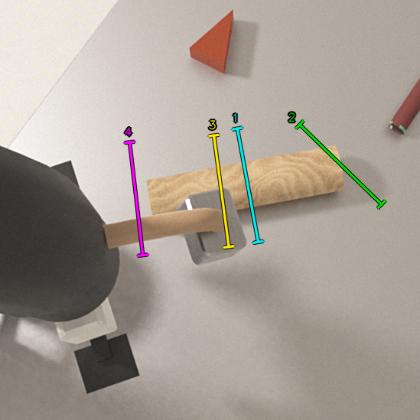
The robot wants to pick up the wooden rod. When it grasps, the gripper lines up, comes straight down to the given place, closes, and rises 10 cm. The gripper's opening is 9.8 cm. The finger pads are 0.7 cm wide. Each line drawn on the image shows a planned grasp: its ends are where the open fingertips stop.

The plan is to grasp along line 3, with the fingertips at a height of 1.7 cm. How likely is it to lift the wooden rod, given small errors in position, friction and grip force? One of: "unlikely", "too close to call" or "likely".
likely
